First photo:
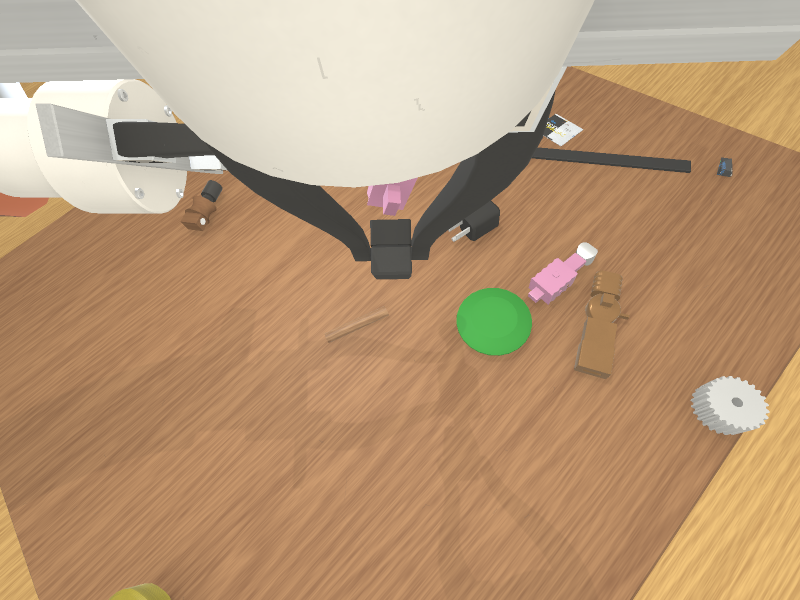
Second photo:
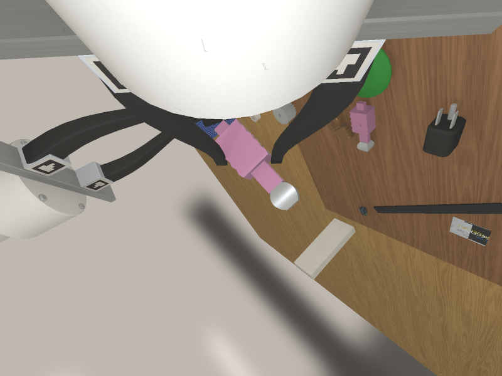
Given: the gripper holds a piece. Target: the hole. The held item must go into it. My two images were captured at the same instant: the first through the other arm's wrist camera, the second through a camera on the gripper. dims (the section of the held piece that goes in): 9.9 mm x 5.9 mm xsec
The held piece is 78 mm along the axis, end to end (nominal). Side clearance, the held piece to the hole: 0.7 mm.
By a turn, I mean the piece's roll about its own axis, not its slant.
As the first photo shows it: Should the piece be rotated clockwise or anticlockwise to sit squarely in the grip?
Anticlockwise
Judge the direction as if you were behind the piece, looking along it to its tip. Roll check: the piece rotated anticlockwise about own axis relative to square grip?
Yes
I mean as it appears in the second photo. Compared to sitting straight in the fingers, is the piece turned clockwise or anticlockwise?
Anticlockwise
